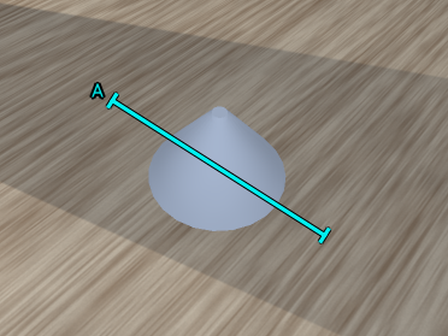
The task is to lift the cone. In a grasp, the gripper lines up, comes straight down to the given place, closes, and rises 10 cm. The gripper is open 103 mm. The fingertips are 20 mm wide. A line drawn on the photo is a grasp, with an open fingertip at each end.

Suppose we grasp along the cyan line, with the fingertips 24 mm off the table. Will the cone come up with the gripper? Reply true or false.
false
